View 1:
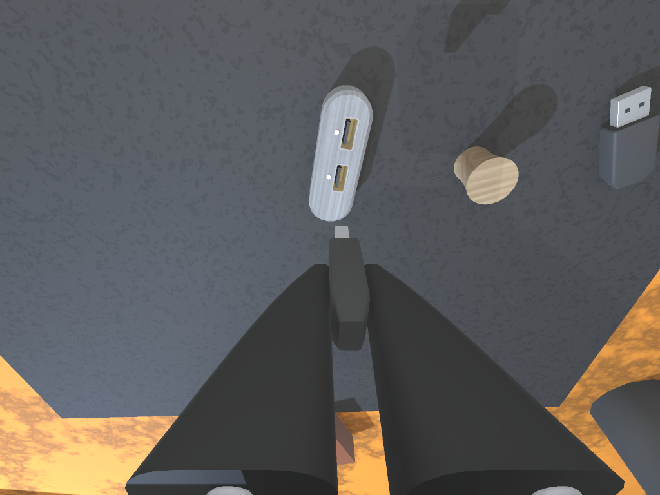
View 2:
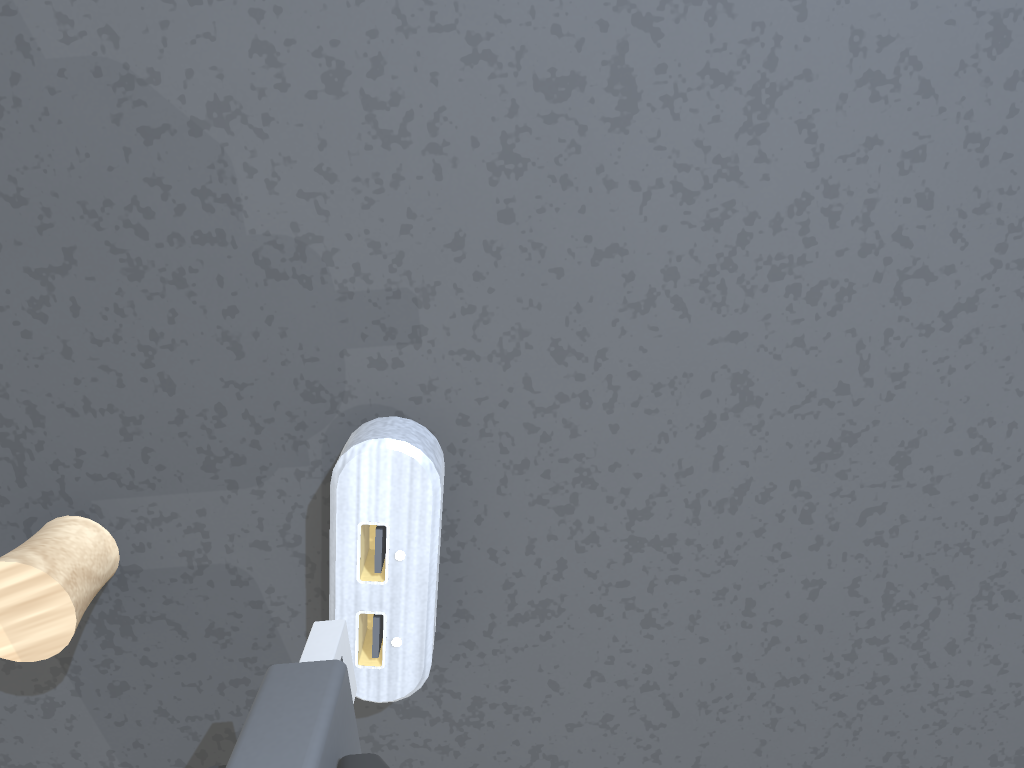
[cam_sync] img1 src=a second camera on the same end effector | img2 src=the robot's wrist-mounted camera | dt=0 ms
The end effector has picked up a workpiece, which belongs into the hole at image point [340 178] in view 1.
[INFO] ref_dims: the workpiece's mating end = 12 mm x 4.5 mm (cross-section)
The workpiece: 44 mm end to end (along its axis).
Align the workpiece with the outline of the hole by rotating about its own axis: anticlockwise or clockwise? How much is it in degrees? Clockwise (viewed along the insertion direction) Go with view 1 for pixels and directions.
clockwise, 9°
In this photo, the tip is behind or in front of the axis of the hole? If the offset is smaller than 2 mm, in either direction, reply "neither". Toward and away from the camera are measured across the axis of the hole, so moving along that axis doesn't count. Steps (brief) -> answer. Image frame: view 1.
View 1: tip at [340, 239], hole at [340, 178]
View 2: tip at [336, 655], hole at [373, 553]
Let g be the gap along the axis, d the offset away from view 1's camera, and s the offset to the right in view 1
s ≈ -2.6 mm
In view 1 it looks 21.6 mm out along the axis: 0.39 g + 0.92 d + 0.02 s = 21.6
In view 2 it looks 14.7 mm out along the axis: 0.52 g - 0.74 d + 0.42 s = 14.7
Solving: g = 39.8 mm, d = 6.6 mm
Final answer: behind
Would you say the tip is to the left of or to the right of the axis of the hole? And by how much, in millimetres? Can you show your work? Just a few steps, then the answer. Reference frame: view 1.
Tip at [340, 239], hole at [340, 178]
Gap along the axis ≈ 40.0 mm
Pushed straight in, it lands at [336, 192]
Its miss has a component of 5.8 px to the left
Scale that way ≈ 2.18 px/mm
Offset = 5.8 / 2.18 = 2.7 mm
Final answer: left, 2.7 mm
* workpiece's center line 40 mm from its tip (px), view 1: [349, 324]
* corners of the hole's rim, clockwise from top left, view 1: [337, 164], [348, 166], [342, 191], [332, 190]
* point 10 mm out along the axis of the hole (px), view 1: [341, 187]
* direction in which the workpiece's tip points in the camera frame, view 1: [0.00, -0.57, 0.82]
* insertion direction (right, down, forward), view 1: [0.00, -0.57, 0.82]
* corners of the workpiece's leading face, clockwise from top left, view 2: [313, 620], [346, 618], [357, 689], [326, 692]
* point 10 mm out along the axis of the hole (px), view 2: [364, 582]
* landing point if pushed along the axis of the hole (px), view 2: [376, 520]
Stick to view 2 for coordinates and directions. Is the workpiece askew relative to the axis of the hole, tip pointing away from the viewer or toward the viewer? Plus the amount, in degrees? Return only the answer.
0°
